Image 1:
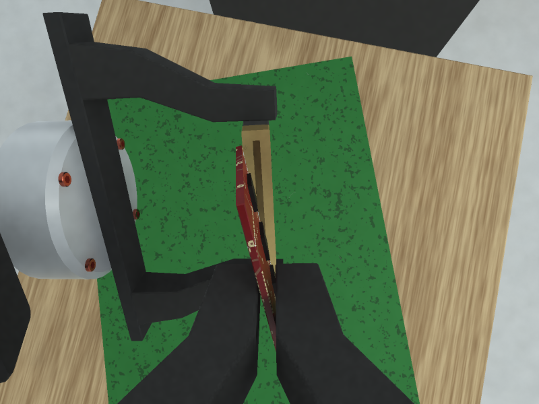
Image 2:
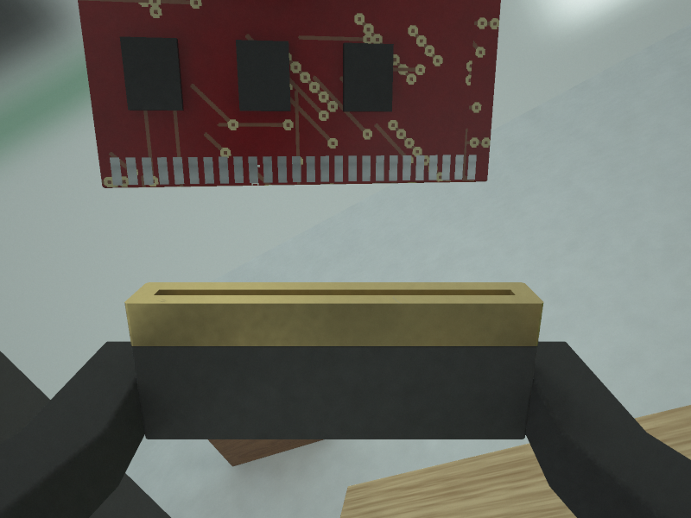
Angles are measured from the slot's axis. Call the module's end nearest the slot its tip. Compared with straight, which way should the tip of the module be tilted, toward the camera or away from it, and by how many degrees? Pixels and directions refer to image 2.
Away from the camera, 3°
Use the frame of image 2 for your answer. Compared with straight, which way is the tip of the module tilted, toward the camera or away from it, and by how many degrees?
Toward the camera, 3°
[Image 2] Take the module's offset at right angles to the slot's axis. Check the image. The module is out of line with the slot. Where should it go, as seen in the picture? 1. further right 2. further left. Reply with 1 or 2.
1
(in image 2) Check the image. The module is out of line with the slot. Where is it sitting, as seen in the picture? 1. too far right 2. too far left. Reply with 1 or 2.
2
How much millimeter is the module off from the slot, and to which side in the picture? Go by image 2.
4.0 mm to the left
